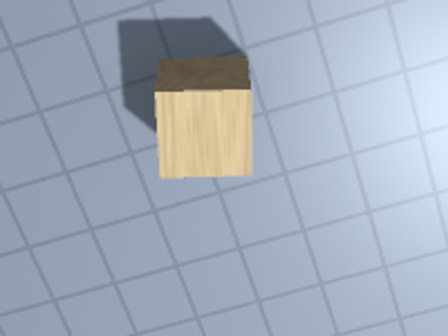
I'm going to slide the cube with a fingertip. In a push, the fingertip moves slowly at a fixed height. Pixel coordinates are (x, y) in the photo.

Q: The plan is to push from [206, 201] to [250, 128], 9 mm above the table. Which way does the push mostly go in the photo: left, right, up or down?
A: up

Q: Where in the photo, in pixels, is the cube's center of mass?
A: [204, 115]

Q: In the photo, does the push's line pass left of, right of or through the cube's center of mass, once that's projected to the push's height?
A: Right of it

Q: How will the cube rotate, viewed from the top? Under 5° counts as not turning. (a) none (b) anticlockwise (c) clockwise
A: b
